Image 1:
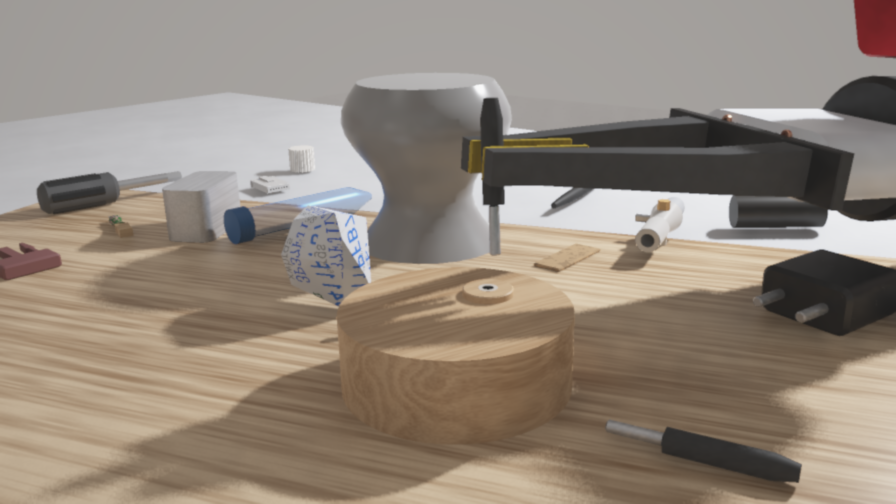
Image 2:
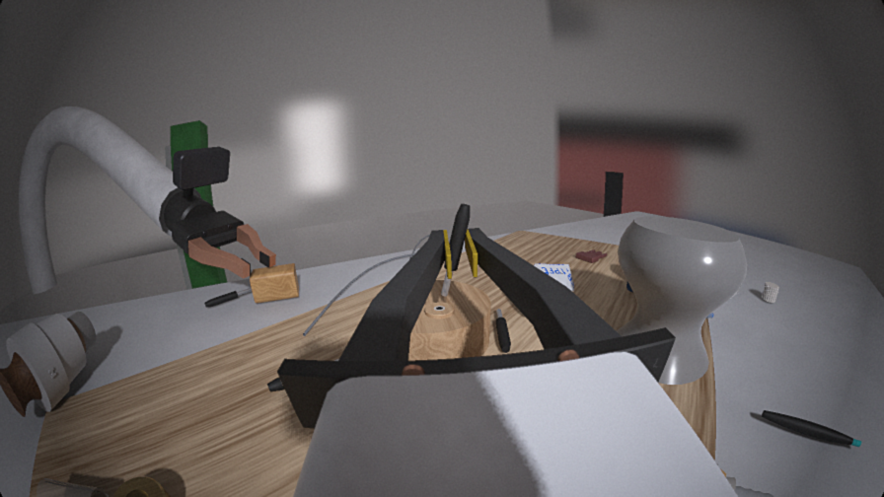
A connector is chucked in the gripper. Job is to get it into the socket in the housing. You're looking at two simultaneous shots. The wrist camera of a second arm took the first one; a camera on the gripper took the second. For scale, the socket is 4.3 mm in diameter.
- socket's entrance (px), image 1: (488, 287)
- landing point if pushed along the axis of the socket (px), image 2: (444, 311)
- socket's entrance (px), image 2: (439, 308)
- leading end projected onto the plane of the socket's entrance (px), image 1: (495, 283)
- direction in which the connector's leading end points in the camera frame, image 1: [0.03, 1.00, 0.08]
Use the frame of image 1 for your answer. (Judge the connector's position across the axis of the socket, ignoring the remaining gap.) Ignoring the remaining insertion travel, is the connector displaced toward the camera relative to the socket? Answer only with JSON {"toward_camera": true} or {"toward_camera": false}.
{"toward_camera": false}
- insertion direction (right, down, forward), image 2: [0.03, 0.96, 0.27]
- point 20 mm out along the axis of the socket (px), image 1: (487, 234)
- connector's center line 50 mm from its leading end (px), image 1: (491, 113)
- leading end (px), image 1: (495, 255)
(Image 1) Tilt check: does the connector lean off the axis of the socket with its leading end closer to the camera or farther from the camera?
closer
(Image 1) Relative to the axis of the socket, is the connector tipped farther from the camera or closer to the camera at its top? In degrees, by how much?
farther, 14°
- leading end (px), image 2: (444, 295)
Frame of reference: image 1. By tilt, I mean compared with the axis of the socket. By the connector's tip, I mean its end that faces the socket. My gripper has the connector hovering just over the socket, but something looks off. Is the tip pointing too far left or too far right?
Too far right.
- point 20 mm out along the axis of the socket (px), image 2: (438, 278)
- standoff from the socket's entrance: 10.6 mm
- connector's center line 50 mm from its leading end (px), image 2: (463, 214)
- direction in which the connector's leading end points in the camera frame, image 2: [-0.21, 0.92, 0.33]
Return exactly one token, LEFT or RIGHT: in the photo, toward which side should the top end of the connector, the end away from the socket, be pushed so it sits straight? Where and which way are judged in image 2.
LEFT
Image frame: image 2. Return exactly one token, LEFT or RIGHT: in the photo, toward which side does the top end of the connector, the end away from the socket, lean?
RIGHT
